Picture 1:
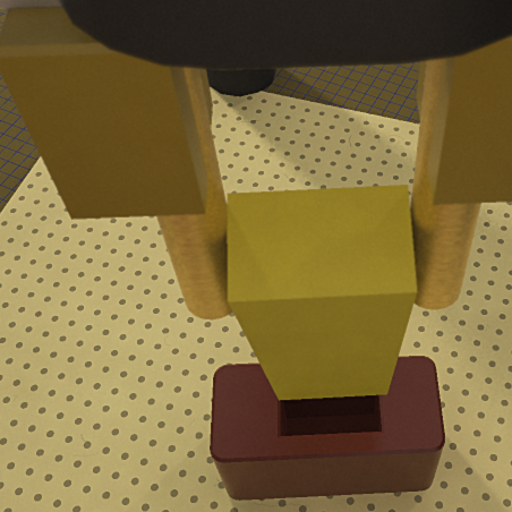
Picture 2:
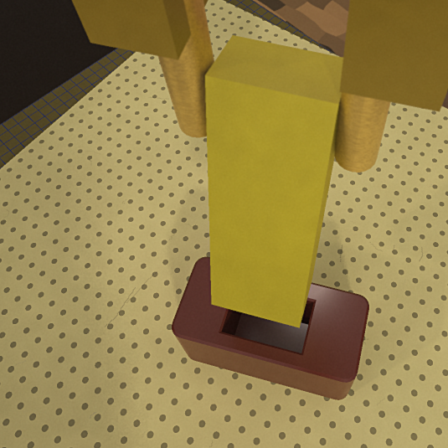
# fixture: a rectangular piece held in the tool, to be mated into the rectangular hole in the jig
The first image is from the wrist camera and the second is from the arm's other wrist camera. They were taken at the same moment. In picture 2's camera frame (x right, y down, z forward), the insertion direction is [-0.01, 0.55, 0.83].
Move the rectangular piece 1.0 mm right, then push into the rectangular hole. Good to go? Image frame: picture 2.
Not yet. Tilt the rectangular piece's top 7° left and 14° to the near side, pivoting on its bottom. Then make that move, and push it straight in.
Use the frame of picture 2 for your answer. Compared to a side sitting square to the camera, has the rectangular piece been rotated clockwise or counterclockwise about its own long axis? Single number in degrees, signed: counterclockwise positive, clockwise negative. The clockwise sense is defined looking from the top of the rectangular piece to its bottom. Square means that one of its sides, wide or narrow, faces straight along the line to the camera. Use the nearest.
-12
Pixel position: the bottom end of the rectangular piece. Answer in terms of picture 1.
(331, 364)
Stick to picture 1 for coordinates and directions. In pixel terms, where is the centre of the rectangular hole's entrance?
(329, 403)
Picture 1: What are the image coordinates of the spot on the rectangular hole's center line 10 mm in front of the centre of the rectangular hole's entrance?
(329, 392)
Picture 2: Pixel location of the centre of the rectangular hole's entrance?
(268, 316)
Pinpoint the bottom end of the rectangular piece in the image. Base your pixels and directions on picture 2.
(263, 292)
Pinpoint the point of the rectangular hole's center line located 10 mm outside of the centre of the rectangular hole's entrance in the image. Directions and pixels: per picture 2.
(267, 309)
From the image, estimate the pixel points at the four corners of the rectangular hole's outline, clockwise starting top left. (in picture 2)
(237, 281), (313, 301), (301, 352), (221, 331)
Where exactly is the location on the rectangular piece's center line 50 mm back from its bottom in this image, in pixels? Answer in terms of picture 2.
(269, 215)
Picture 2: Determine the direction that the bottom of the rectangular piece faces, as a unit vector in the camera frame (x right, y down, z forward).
[-0.09, 0.74, 0.66]
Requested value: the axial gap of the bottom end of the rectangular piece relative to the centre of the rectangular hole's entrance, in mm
32.8 mm
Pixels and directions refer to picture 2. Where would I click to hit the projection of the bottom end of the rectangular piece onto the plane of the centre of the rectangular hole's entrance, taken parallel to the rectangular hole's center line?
(266, 315)
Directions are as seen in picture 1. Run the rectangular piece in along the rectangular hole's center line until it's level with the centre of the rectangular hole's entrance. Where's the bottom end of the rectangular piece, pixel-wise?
(332, 402)
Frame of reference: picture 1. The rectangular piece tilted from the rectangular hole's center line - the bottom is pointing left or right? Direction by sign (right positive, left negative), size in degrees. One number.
1
